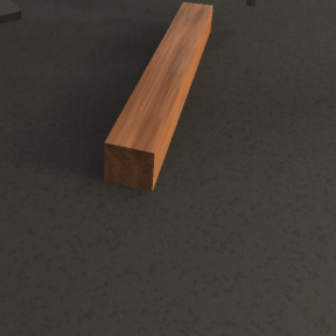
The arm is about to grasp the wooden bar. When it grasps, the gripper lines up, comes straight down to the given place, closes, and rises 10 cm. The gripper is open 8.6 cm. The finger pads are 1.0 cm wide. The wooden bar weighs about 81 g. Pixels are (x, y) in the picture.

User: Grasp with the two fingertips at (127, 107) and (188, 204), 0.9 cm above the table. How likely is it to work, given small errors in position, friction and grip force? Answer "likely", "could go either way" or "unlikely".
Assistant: could go either way
